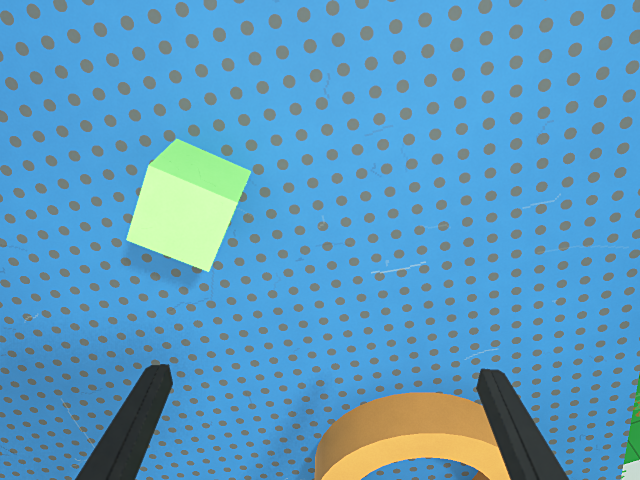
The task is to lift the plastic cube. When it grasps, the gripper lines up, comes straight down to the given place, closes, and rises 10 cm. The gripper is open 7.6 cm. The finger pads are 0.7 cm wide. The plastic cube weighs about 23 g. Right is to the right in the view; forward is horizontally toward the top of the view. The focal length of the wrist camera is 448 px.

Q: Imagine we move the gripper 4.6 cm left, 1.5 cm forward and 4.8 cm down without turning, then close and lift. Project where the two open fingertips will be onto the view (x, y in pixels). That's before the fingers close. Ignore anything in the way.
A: (70, 228) and (300, 231)

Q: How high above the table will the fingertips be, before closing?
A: 3.1 cm

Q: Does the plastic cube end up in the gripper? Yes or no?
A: No

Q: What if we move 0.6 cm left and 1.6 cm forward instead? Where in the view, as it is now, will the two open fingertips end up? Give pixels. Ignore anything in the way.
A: (135, 322) and (464, 326)

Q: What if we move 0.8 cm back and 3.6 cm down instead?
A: (209, 310) and (441, 313)

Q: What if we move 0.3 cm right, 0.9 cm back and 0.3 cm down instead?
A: (193, 390) and (481, 394)

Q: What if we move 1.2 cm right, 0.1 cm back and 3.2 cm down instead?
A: (243, 299) and (486, 302)

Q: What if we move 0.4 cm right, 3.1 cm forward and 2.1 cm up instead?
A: (128, 332) and (566, 338)

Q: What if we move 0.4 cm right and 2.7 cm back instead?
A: (201, 444) and (475, 449)
